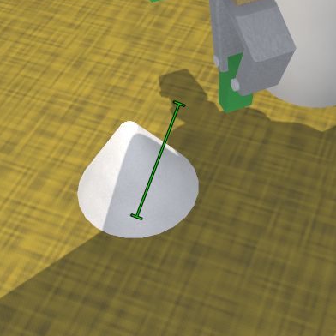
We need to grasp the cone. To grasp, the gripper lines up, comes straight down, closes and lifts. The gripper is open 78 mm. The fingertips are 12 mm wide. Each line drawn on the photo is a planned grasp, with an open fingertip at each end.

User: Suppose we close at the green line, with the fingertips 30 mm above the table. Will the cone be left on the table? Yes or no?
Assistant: Yes
